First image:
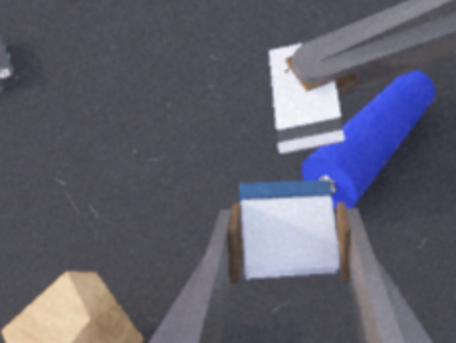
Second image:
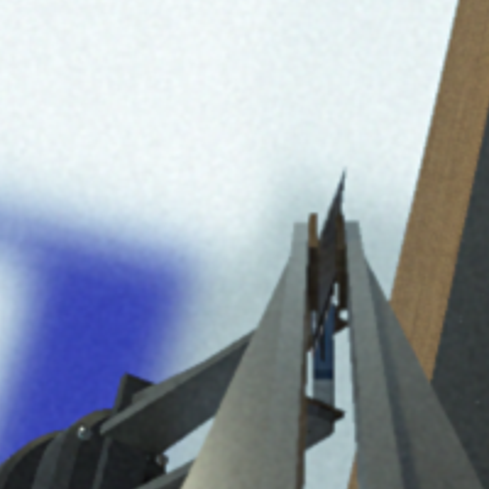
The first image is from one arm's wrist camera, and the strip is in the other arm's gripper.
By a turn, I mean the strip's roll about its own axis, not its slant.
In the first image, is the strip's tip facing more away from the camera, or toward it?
toward
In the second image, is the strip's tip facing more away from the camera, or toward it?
away
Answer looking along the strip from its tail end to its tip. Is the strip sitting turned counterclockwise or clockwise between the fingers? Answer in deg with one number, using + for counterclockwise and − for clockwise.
-16
